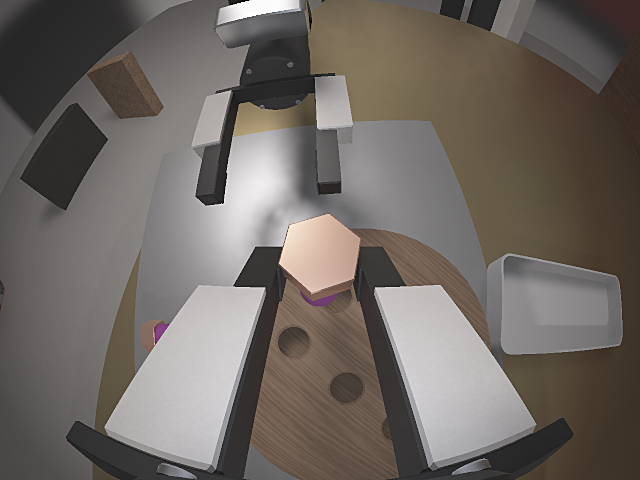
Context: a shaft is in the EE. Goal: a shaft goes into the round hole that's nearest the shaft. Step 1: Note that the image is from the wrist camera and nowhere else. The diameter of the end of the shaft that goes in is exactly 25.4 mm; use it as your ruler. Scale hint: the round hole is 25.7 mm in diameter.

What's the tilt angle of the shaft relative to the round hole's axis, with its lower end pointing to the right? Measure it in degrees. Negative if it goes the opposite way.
-3.2
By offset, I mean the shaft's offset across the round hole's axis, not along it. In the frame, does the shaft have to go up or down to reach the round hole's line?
It has to go up in the frame.
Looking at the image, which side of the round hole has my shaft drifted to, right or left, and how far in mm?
Left, 12 mm
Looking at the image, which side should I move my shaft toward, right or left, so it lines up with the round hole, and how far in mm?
Right, 12 mm
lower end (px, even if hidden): (319, 287)
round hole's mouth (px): (336, 295)
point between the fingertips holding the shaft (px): (319, 260)
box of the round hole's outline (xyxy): [320, 280, 351, 311]
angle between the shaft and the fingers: 42.7 degrees
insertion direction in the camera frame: [0.06, 0.36, 0.93]
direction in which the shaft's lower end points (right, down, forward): [0.00, 0.36, 0.93]
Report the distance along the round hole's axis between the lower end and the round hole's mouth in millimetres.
Unclear when looking along the axis: probably 28 to 50 mm. A side view would settle it.
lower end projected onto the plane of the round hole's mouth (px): (321, 297)
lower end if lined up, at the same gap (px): (337, 284)
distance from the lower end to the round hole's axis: 12 mm
